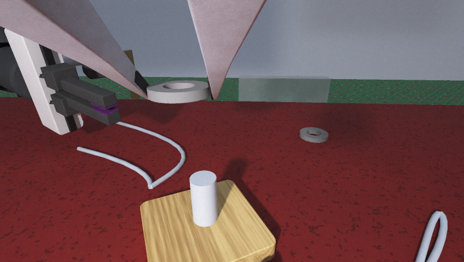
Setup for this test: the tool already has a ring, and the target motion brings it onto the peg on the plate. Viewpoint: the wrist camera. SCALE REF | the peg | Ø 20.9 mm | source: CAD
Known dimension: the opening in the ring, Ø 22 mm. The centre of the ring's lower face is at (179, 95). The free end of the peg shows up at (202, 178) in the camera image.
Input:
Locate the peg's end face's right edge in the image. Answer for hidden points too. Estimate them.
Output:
(216, 176)

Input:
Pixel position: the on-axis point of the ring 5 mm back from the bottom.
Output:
(179, 88)

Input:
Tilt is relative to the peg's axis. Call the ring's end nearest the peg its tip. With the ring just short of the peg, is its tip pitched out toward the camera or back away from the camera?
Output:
Out toward the camera

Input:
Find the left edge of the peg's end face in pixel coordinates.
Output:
(189, 179)

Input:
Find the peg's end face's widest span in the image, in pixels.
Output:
27 px

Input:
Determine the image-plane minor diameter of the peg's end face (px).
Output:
15 px

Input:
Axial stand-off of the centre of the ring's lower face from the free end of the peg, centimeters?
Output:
6.47 cm

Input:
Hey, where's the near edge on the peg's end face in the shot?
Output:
(204, 186)

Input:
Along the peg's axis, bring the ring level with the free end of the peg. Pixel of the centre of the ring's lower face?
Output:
(187, 172)

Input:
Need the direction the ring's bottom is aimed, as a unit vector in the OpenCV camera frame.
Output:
[0.01, 0.93, 0.37]

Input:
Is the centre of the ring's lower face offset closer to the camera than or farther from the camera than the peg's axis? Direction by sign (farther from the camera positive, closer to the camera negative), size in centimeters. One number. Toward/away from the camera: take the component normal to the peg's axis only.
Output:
0.95

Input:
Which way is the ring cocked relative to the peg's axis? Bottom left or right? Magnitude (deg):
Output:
left, 0.4 degrees
